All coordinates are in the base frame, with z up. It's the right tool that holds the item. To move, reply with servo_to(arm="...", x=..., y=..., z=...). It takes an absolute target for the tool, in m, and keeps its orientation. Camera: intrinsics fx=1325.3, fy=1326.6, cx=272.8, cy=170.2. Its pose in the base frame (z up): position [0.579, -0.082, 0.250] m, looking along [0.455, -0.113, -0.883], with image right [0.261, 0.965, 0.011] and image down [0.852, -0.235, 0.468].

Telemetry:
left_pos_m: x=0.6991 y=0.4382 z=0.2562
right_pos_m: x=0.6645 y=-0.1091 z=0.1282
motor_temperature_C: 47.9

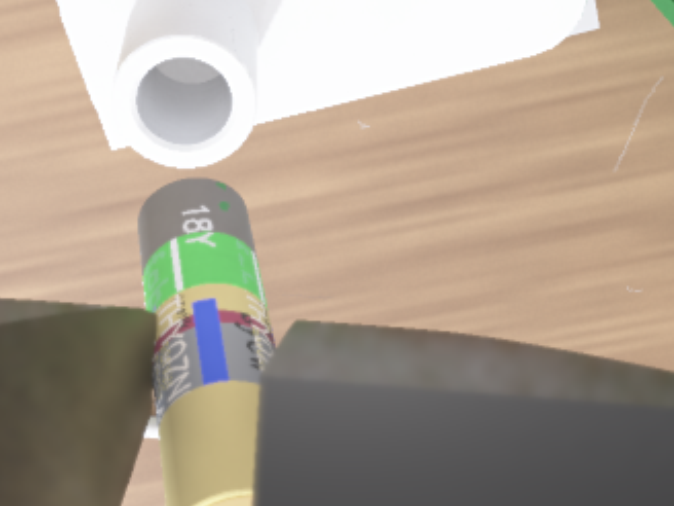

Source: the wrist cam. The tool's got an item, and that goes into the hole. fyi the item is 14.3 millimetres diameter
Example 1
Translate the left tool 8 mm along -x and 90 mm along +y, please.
servo_to(arm="left", x=0.6911, y=0.5282, z=0.2562)
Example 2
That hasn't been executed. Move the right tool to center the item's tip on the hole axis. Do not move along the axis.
servo_to(arm="right", x=0.6656, y=-0.1126, z=0.1282)
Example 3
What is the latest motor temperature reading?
47.9 C
